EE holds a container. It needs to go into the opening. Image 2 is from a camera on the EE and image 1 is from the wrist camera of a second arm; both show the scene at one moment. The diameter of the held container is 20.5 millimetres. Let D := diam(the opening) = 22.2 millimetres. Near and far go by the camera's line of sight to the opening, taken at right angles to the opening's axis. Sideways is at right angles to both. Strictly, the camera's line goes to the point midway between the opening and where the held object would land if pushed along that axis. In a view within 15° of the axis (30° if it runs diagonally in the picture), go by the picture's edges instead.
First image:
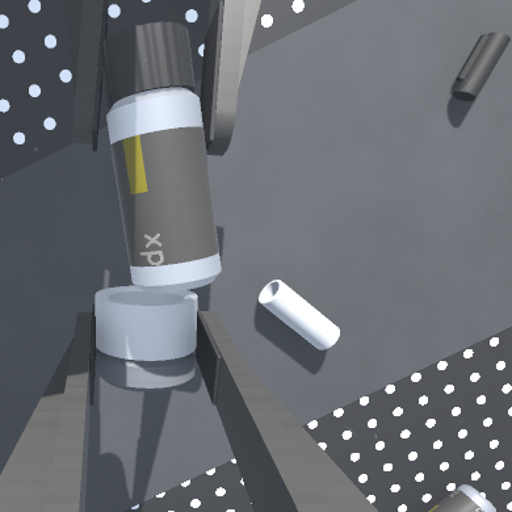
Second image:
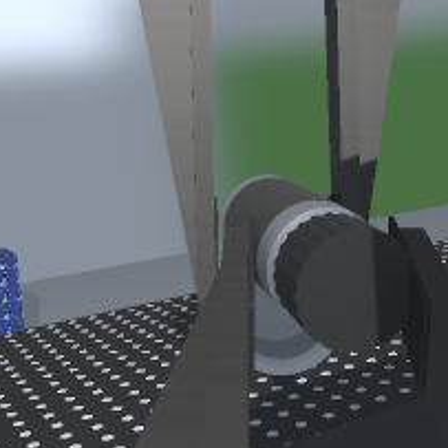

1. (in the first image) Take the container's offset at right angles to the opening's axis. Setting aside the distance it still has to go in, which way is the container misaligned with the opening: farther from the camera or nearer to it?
Nearer
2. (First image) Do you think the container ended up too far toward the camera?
Yes
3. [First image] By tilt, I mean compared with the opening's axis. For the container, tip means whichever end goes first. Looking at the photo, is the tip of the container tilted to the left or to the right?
To the right.
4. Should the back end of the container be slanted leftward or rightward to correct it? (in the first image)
It should be slanted rightward.
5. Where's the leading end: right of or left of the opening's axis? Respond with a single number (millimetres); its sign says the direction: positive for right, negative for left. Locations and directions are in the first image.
8
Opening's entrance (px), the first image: (145, 294)
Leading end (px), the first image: (177, 284)
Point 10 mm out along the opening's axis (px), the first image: (146, 259)
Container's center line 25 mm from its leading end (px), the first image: (161, 175)
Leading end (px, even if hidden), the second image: (263, 220)
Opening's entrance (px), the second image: (283, 314)
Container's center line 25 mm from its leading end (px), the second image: (299, 246)
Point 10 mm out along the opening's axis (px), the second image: (289, 329)
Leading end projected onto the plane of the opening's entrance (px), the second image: (260, 213)
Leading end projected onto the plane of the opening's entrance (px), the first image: (176, 314)
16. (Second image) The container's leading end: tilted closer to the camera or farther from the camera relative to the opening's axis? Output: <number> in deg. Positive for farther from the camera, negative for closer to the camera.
-4
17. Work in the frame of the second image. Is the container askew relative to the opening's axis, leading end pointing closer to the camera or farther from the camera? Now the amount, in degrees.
4° closer
